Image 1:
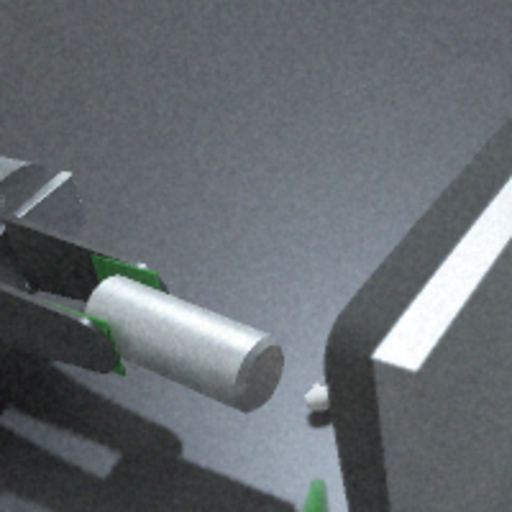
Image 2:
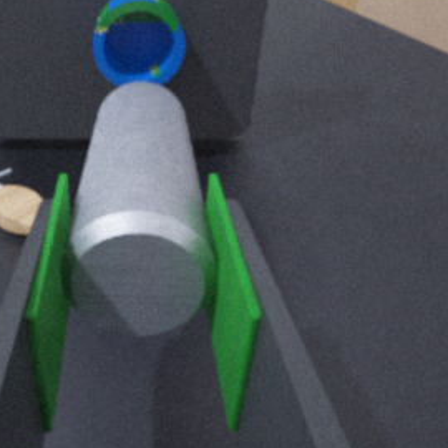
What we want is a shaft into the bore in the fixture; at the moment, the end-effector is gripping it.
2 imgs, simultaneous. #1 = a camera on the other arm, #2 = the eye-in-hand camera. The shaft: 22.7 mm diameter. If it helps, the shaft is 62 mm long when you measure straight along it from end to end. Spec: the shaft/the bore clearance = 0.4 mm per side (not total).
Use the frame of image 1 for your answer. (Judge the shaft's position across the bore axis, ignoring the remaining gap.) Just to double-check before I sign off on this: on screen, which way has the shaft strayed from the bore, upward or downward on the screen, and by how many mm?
Downward, 5.4 mm
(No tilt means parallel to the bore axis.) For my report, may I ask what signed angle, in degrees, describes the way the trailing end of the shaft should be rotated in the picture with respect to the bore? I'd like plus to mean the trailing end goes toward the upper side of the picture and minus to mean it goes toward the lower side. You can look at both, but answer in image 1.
-3.4°
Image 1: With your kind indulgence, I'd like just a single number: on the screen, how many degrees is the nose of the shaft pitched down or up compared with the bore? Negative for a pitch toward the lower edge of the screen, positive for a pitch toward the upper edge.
-3.4°
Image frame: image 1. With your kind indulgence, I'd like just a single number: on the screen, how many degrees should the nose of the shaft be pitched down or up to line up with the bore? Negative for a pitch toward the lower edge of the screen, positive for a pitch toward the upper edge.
+3.4°
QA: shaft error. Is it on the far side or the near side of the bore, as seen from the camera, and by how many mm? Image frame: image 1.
Far side, 6.8 mm
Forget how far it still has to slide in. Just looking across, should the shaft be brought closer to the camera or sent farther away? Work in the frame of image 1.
closer
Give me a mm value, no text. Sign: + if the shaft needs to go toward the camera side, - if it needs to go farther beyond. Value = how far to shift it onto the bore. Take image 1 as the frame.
6.8
